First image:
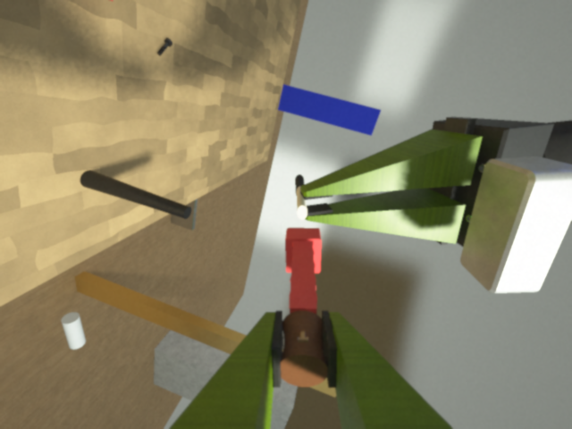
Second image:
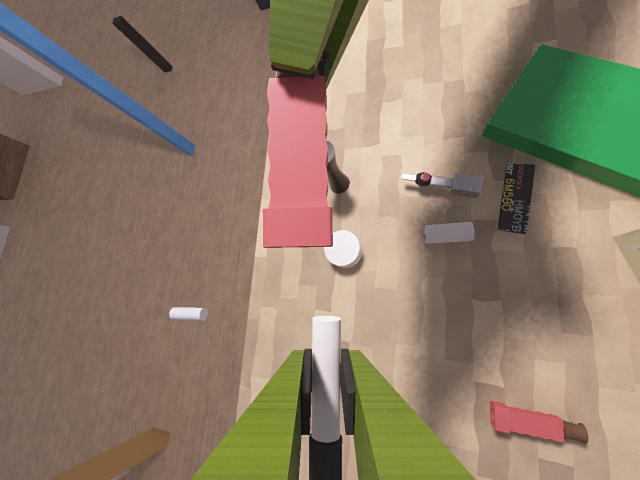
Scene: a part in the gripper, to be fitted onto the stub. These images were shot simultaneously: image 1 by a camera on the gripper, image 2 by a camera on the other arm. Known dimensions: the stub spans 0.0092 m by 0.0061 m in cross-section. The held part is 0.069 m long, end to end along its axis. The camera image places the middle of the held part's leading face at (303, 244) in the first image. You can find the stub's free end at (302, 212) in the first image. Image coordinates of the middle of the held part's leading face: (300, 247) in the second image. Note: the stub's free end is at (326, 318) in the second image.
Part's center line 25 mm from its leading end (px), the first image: (303, 274)
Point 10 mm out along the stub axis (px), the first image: (302, 219)
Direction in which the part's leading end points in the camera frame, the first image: [0.06, -0.44, 0.90]
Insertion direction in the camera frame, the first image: [0.03, -0.41, 0.91]
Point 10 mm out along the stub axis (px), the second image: (326, 287)
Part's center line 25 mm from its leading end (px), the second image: (299, 170)
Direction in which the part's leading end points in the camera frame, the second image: [0.02, 1.00, -0.03]
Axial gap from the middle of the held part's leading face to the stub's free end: 22.8 mm
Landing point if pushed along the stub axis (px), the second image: (300, 317)
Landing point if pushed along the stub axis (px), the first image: (301, 225)
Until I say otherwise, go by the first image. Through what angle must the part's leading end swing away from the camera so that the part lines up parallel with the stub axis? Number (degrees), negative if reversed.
1
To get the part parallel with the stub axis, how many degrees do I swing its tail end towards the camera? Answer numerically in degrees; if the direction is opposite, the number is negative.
1
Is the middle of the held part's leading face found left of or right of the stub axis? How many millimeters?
0.9 mm left
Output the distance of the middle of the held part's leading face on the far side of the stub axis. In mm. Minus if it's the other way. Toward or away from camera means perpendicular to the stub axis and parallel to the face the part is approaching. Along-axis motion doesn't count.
8.5
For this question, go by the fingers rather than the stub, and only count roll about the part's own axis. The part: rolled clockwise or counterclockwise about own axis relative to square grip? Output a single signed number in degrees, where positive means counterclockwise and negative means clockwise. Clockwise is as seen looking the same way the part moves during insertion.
0
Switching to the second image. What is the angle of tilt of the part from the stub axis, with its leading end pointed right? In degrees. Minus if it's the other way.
1
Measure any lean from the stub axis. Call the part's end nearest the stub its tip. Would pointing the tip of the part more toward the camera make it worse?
Yes
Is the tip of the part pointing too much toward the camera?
Yes
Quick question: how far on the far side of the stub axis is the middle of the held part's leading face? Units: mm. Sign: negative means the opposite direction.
0.9
